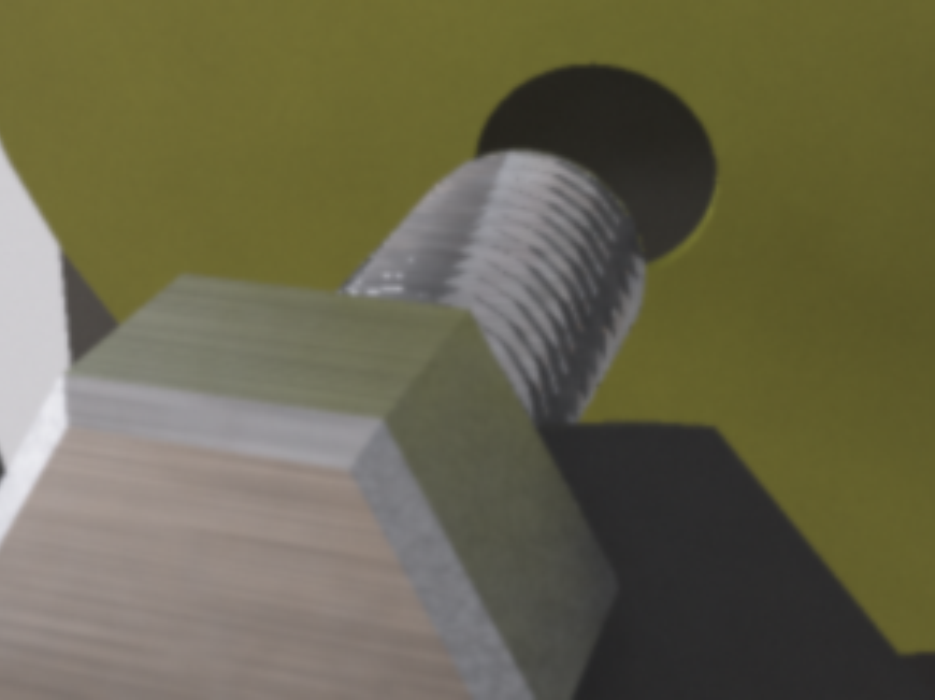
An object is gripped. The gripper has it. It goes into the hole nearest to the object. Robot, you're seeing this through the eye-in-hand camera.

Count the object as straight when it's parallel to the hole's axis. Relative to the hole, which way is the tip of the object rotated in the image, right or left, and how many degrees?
Right, 10 degrees
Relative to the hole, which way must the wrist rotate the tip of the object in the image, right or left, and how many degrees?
Left, 10 degrees
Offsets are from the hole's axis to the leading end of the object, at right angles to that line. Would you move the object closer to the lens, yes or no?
Yes
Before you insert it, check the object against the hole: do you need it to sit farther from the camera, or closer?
Closer
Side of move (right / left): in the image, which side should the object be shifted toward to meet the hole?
Right
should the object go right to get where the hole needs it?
yes
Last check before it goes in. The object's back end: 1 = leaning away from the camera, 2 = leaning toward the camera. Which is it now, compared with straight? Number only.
2
